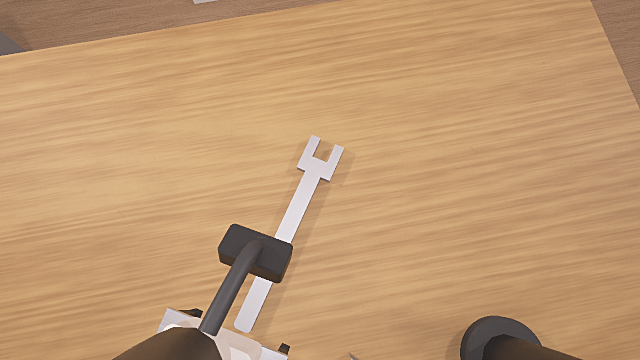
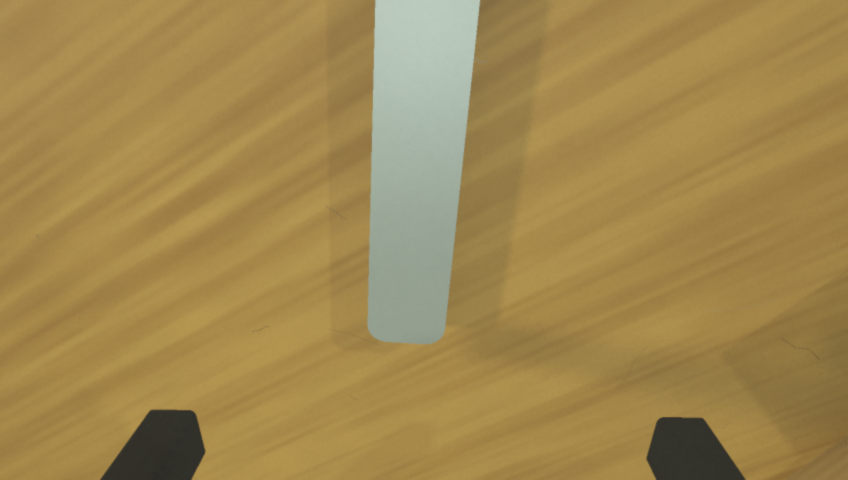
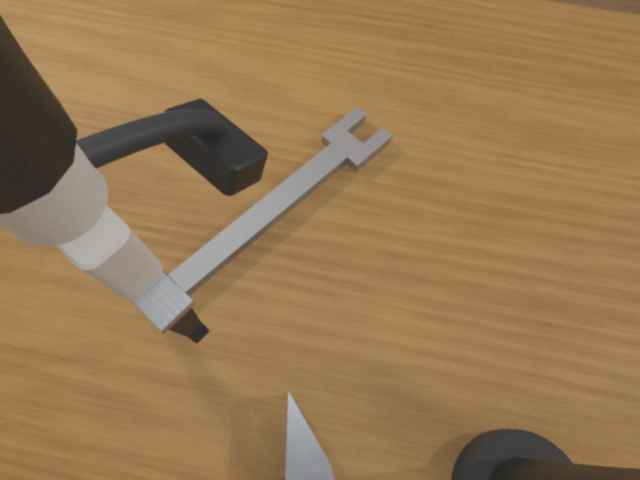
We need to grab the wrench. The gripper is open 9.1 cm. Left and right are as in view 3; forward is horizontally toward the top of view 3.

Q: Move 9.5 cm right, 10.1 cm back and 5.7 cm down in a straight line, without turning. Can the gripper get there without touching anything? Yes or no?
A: No
